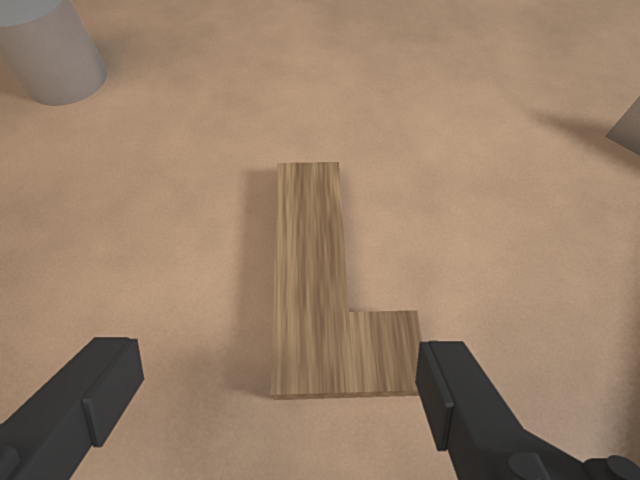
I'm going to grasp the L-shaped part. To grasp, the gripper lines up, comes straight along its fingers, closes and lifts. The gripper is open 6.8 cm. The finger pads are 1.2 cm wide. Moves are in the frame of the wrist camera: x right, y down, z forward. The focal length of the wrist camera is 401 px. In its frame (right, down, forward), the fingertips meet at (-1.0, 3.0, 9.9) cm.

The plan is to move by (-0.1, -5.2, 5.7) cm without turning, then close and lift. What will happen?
The fingers miss it, and close on air.

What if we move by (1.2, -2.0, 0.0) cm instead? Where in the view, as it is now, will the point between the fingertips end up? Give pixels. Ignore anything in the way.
(326, 280)
